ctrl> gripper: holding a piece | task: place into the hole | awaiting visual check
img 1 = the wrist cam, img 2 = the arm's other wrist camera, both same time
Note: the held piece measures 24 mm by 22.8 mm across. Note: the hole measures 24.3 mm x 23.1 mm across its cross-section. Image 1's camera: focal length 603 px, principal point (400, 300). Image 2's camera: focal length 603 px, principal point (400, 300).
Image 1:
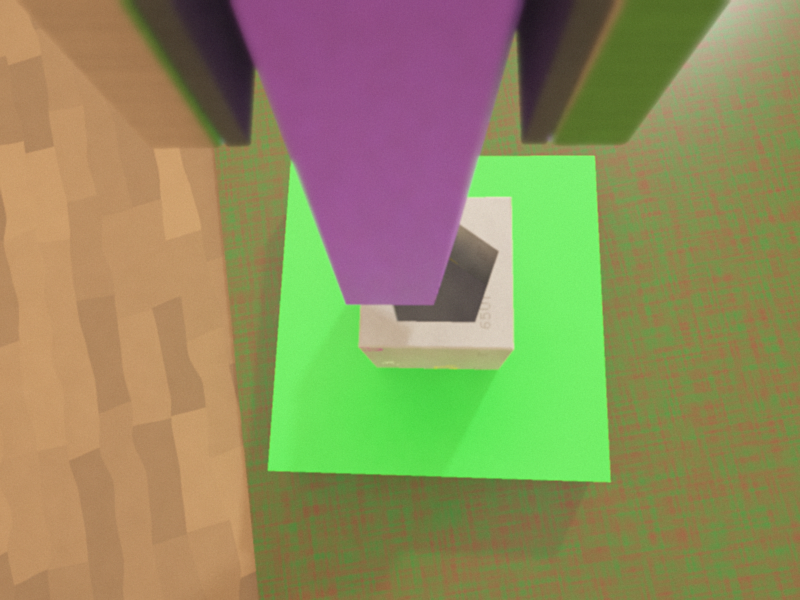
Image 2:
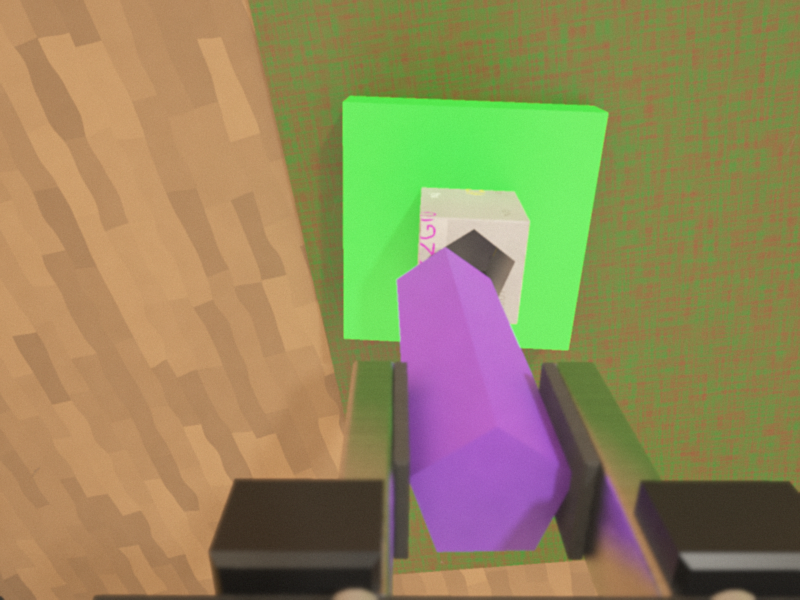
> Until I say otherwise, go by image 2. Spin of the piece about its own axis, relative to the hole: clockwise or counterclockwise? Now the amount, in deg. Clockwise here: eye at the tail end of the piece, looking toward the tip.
counterclockwise, 1 degree
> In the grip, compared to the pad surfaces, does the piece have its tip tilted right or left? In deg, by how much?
left, 1 degree
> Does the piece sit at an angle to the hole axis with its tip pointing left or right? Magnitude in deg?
left, 4 degrees
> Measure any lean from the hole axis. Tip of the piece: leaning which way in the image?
Left
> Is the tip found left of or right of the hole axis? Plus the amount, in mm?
left, 7.8 mm
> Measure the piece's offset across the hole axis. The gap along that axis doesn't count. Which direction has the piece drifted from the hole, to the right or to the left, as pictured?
It has drifted to the left.
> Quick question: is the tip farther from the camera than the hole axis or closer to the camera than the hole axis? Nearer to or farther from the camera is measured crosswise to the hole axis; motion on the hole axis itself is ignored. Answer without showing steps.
closer
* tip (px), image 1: (389, 247)
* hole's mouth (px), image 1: (436, 270)
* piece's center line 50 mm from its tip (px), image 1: (383, 76)
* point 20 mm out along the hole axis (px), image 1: (435, 236)
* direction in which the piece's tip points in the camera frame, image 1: [-0.01, 0.23, 0.97]
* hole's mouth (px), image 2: (470, 272)
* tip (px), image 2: (442, 293)
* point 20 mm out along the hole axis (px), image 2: (475, 302)
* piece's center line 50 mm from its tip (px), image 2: (468, 403)
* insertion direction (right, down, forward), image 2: [0.05, -0.41, 0.91]
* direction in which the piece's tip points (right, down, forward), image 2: [-0.03, -0.41, 0.91]
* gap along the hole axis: 14.9 mm
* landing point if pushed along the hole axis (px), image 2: (442, 272)
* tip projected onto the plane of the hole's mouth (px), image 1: (396, 270)
